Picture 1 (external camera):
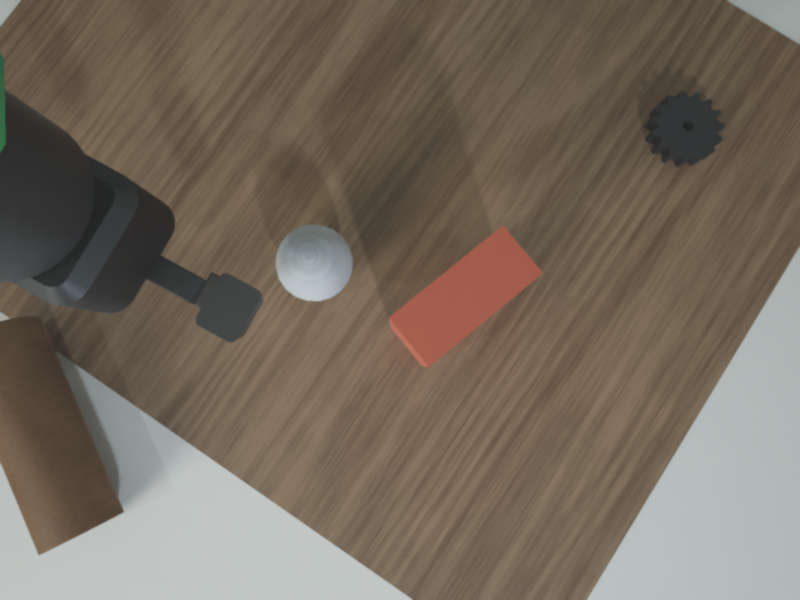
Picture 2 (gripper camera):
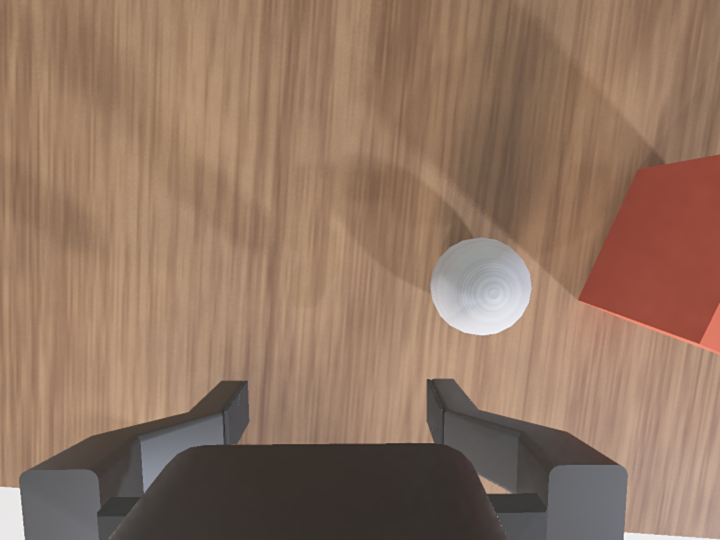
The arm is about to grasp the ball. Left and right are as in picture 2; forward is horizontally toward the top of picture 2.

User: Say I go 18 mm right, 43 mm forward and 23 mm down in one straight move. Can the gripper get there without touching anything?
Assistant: No.
